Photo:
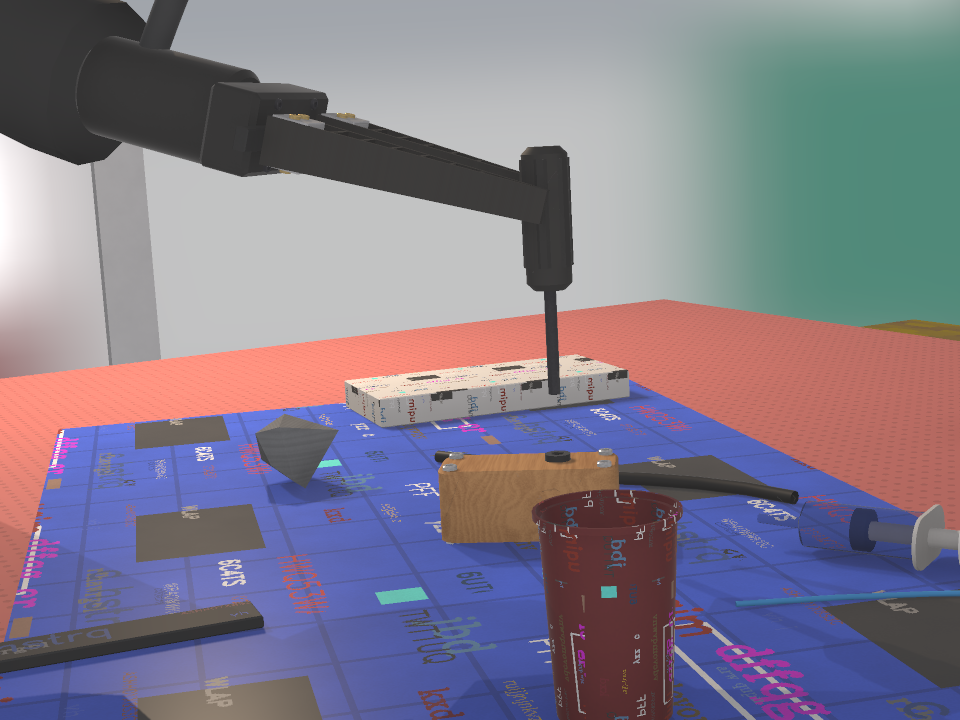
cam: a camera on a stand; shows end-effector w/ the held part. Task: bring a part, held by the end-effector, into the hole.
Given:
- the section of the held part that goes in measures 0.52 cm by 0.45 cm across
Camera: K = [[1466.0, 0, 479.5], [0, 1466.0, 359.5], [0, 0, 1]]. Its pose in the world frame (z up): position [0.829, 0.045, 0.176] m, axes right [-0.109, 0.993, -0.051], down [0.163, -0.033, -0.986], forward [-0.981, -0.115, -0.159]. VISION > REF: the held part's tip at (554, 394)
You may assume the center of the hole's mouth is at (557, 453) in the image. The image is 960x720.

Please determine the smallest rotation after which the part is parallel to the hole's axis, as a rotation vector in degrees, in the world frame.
[0, 0, 0]

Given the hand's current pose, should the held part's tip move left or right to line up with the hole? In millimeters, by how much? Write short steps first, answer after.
Tip at (554, 394), hole at (557, 453)
Gap along the axis ≈ 26.3 mm
Pushed straight in, it lands at (557, 454)
Its miss has a component of 0.5 px left
Scale that way ≈ 2.32 px/mm
Offset = 0.5 / 2.32 = 0.2 mm
So: 0.2 mm right

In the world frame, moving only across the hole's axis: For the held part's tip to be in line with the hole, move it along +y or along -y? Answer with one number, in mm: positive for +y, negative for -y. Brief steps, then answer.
Move right ≈ 0.2 mm, along [-0.07, 1.00, 0.00]
Move to the far side ≈ 1.5 mm, along [-1.00, -0.07, 0.00]
y: 0.2 × 1.0 + 1.5 × -0.07 = 0.1 mm
So: 0.1

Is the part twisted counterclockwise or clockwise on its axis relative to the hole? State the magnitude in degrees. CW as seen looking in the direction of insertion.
Can't tell exactly from this view: somewhere between 30° clockwise and 8° counterclockwise. A closer look or another angle would help.

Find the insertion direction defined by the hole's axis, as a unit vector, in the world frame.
[0.00, 0.00, -1.00]

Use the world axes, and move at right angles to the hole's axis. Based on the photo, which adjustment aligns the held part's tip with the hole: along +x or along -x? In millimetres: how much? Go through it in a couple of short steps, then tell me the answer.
Move right ≈ 0.2 mm, along [-0.07, 1.00, 0.00]
Move to the far side ≈ 1.5 mm, along [-1.00, -0.07, 0.00]
x: 0.2 × -0.07 + 1.5 × -1.0 = -1.5 mm
So: 1.5 mm -x

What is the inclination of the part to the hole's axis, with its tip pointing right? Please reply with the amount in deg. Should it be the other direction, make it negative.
0

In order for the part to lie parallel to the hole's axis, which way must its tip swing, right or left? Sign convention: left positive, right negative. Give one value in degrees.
0
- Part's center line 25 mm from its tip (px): (551, 336)
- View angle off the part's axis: 79°
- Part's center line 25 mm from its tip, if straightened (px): (551, 336)
